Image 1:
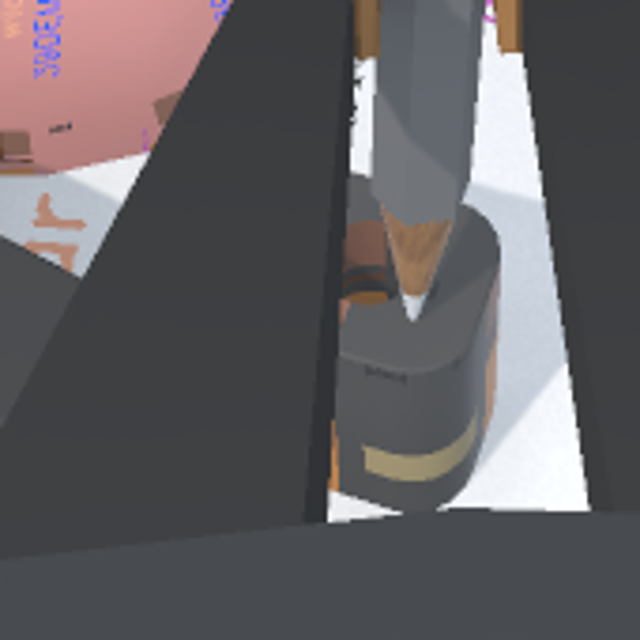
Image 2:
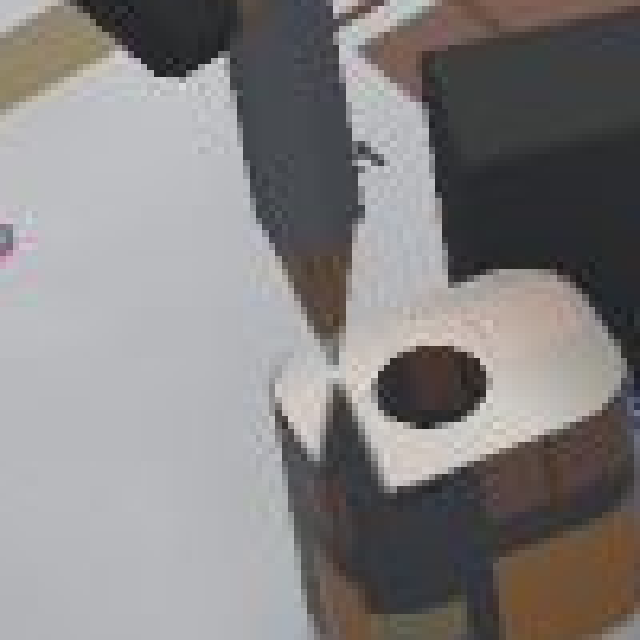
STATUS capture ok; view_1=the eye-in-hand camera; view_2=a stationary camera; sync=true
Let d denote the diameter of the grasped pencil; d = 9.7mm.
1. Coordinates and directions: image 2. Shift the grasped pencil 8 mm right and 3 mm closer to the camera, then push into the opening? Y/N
No. Tilt the grasped pencil's upper end 3.6° farther from the camera, pivoting on its bottom. Then make that move, and guide it straight in.
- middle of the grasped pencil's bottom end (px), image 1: (412, 315)
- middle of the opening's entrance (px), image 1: (368, 261)
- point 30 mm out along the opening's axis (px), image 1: (360, 71)
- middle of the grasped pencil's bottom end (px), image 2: (334, 363)
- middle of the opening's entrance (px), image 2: (430, 386)
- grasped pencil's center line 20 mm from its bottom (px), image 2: (308, 211)
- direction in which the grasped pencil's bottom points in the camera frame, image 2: [0.01, 0.61, 0.80]
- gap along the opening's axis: 1 mm
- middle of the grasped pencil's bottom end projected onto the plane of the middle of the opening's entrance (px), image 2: (335, 374)
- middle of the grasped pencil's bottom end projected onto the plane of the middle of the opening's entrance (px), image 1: (412, 323)
